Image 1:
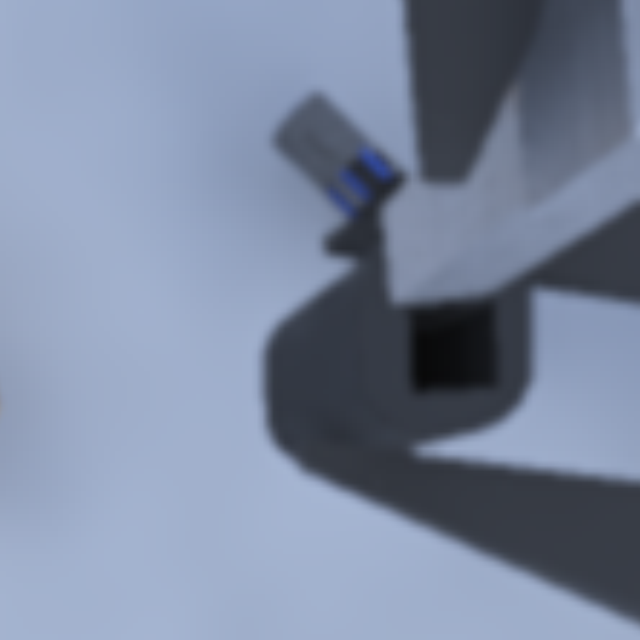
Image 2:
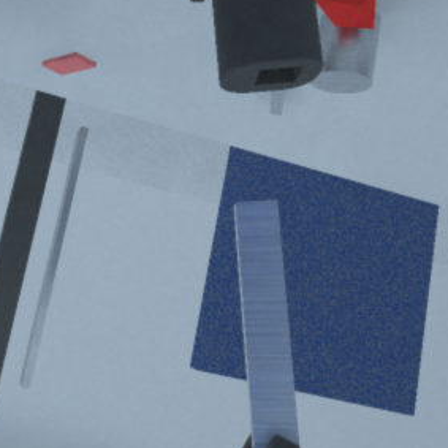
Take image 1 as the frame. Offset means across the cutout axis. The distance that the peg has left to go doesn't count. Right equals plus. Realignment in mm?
8 mm

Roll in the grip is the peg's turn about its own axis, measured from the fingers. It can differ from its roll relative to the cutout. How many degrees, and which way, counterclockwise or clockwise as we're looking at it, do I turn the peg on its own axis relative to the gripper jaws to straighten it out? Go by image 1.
7.1 degrees clockwise

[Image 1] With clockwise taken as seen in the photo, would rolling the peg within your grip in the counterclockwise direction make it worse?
Yes

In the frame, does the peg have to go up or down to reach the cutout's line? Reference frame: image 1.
It has to go down in the frame.

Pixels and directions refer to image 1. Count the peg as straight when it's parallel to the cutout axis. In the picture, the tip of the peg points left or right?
right
